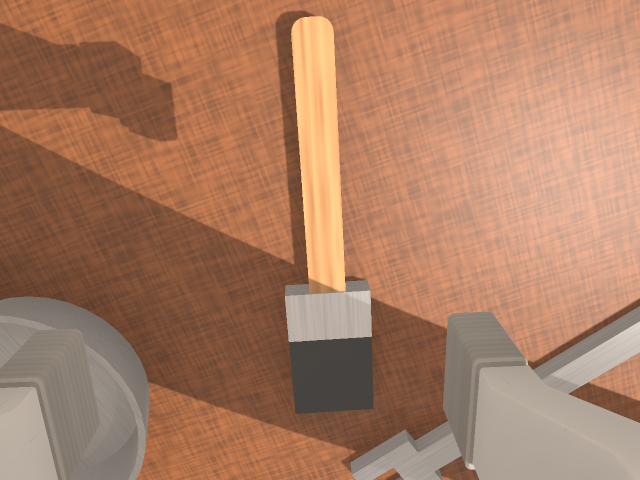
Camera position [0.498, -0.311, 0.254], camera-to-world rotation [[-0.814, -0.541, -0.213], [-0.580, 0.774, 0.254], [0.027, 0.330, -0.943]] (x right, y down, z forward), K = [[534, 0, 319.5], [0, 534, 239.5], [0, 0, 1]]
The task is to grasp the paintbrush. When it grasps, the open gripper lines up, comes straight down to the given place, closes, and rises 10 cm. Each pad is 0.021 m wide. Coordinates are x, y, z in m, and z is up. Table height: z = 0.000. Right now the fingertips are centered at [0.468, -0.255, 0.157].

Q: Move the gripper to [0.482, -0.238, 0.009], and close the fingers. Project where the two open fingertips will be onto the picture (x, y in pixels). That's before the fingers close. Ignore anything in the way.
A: [165, 209] and [321, 203]

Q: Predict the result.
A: A finger hits the paintbrush on the way in.

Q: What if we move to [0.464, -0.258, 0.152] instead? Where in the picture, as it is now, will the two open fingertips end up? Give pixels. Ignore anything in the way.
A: [125, 364] and [461, 350]

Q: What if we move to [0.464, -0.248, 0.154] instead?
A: [100, 400] and [436, 385]

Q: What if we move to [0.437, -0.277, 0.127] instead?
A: [282, 311] and [559, 300]

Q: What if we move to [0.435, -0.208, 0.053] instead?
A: [201, 353] and [374, 346]

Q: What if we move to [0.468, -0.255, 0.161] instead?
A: [86, 387] and [448, 372]

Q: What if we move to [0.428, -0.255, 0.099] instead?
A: [268, 335] and [493, 326]

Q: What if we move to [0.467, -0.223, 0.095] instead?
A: [121, 339] and [342, 330]
